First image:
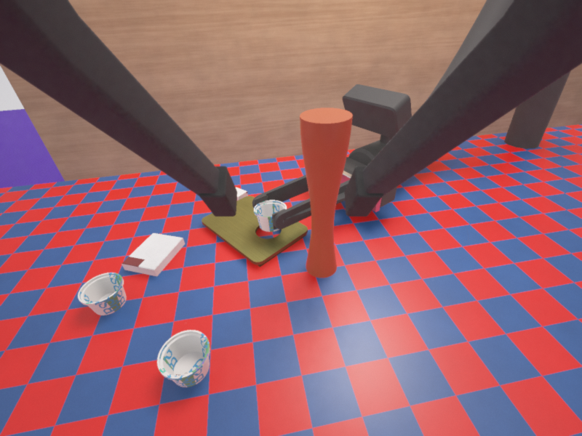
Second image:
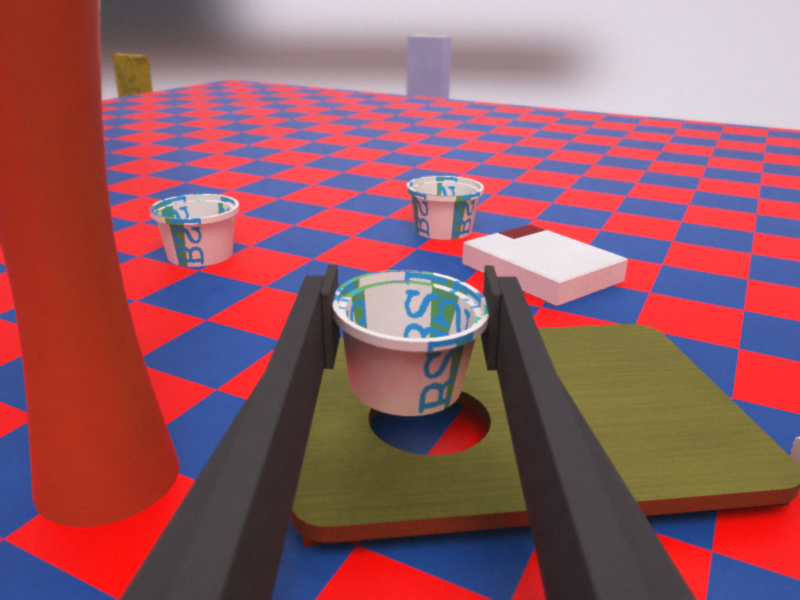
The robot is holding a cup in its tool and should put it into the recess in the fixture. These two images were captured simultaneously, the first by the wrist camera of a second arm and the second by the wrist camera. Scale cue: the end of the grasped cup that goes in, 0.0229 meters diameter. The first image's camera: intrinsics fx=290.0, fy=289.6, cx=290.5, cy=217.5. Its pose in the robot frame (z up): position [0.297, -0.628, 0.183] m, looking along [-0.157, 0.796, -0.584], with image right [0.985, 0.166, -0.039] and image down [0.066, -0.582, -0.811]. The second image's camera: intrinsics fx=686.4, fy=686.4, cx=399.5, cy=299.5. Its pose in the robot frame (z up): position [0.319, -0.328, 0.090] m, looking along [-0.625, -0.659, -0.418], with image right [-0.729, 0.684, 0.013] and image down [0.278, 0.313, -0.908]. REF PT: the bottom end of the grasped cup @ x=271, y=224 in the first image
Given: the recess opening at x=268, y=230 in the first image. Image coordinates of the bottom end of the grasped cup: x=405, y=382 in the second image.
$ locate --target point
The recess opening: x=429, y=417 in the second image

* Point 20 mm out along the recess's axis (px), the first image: x=266, y=213
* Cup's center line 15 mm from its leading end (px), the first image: x=270, y=211
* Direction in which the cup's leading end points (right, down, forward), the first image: [0.04, 0.84, 0.54]
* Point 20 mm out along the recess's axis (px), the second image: x=432, y=333
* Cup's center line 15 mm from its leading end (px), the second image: x=409, y=317
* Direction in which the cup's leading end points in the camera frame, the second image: [-0.05, 0.89, 0.45]
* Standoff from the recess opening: 9 mm
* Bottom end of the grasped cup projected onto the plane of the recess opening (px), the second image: x=404, y=420
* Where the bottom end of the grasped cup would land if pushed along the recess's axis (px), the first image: x=272, y=232
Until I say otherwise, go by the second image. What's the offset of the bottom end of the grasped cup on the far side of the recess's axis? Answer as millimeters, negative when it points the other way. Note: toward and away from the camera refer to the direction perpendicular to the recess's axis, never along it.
-1
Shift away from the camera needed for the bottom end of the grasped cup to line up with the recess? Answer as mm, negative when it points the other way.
1
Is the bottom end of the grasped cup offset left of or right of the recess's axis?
Left
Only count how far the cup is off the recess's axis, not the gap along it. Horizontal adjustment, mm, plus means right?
5 mm
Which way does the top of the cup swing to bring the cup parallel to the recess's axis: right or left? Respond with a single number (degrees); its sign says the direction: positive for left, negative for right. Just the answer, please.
2.5
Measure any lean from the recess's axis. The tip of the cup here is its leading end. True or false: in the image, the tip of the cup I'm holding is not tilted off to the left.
False
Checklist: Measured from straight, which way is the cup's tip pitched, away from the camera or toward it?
The tip is pitched 1.7° away from the camera.
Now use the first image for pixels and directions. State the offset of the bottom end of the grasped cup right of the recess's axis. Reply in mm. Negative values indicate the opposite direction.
4
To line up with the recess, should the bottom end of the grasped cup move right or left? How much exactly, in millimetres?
Left, 4 mm
